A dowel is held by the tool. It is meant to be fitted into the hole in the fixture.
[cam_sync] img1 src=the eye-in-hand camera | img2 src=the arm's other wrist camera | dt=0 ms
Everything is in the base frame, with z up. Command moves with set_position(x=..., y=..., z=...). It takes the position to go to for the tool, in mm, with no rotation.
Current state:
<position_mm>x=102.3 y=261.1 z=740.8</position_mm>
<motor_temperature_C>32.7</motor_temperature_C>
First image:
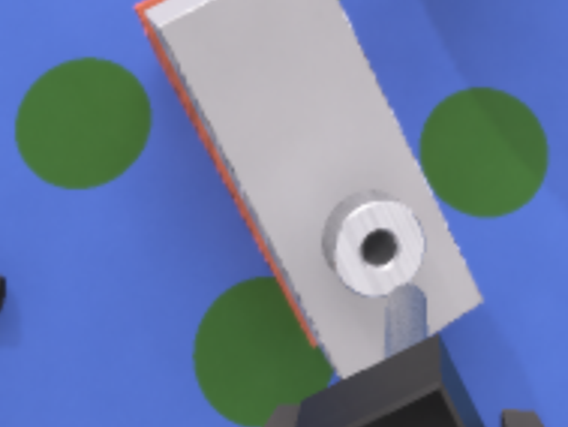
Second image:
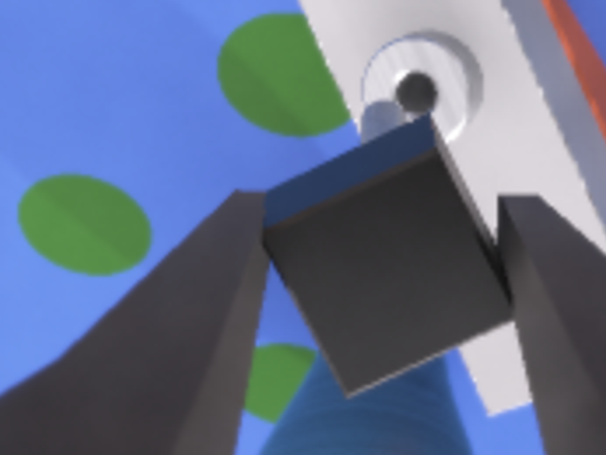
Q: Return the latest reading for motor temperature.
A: 32.7 C
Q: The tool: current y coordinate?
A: 261.1 mm
